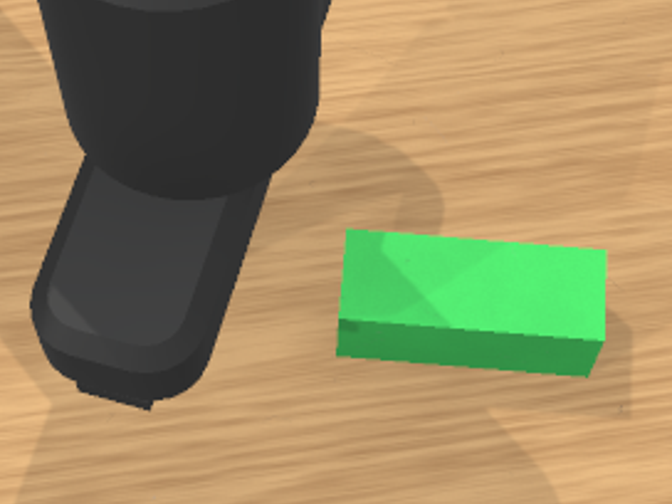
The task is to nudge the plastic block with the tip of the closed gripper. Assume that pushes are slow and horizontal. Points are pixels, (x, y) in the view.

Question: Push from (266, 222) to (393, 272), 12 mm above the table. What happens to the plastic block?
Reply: It slides along with almost no turn.
